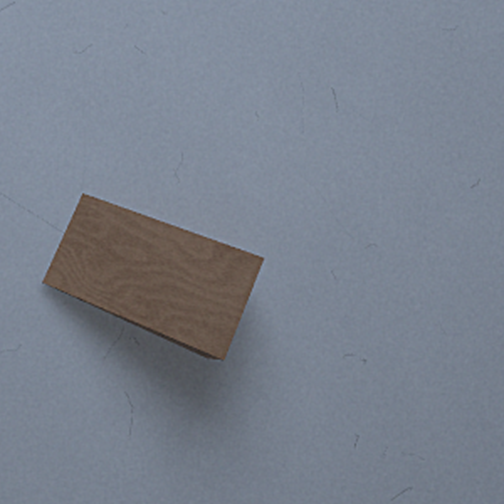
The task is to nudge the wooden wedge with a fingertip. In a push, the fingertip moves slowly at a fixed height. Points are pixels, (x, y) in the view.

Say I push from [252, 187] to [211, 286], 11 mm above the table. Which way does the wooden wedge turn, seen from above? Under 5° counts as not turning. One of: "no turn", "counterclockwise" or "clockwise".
clockwise
